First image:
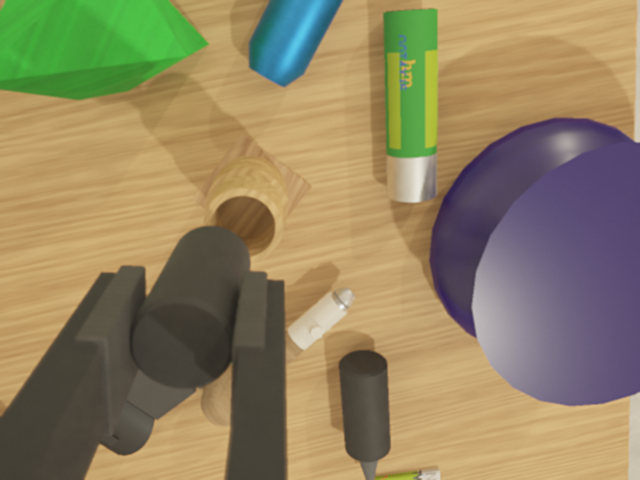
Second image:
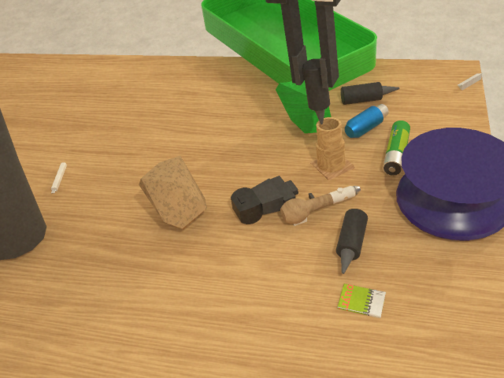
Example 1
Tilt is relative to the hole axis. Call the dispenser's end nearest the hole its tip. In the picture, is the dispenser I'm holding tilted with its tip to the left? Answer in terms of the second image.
No
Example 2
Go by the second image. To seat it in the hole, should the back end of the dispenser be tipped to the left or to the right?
right
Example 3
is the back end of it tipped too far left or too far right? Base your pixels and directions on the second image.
left
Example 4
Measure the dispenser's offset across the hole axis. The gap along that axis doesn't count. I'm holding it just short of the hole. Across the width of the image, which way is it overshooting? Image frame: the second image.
To the left.
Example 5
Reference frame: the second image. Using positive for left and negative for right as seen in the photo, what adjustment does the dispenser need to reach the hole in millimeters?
-7 mm
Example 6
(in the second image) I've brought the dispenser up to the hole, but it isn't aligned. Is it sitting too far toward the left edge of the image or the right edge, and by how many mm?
The left edge, 7 mm
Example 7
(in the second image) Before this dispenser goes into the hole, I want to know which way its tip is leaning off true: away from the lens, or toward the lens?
Away from the lens
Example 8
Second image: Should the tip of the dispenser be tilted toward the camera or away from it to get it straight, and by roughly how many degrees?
Toward the camera, 1.8°
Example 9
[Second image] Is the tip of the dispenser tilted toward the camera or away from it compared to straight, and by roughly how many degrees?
Away from the camera, 1.8°
